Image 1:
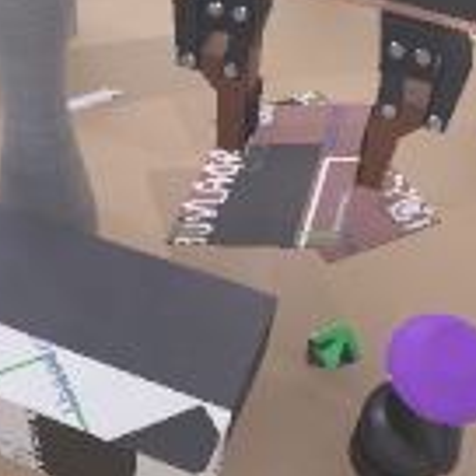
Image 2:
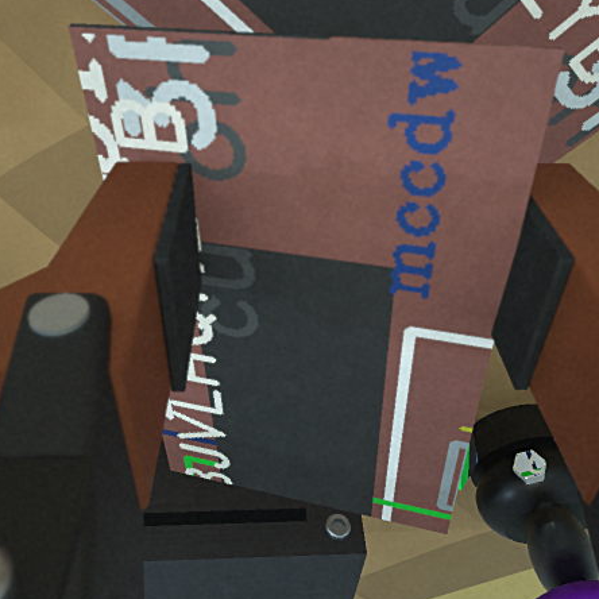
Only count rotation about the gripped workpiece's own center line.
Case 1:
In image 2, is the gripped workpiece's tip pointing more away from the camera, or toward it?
Away
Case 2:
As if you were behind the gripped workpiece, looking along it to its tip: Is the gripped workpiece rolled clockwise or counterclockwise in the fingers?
Clockwise
